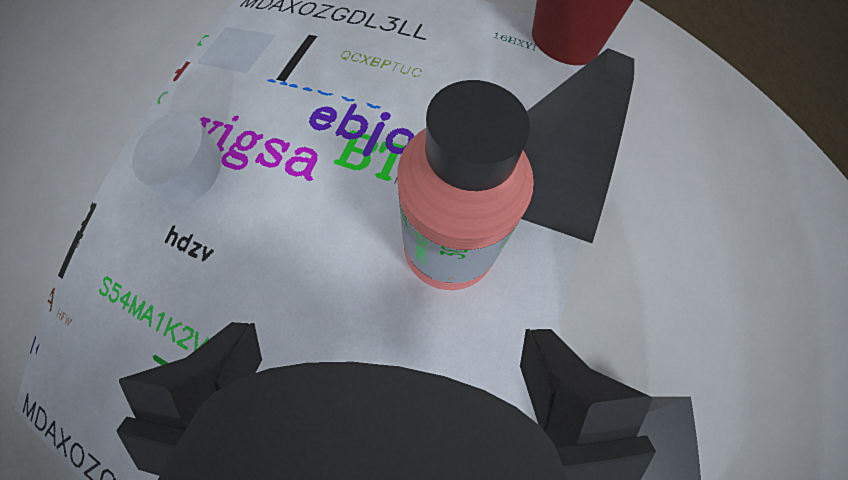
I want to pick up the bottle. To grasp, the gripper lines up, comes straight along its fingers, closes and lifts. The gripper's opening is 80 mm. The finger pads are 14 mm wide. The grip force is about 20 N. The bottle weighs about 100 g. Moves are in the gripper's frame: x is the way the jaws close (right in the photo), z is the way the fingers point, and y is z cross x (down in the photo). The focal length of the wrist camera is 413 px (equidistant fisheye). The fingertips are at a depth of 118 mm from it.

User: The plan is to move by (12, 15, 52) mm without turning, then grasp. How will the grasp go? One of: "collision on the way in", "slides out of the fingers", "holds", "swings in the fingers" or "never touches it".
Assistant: never touches it

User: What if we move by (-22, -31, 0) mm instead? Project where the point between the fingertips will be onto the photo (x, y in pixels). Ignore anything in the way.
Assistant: (301, 247)

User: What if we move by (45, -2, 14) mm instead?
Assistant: (530, 316)

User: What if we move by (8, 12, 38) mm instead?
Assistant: (415, 316)

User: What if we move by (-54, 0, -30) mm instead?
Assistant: (178, 399)
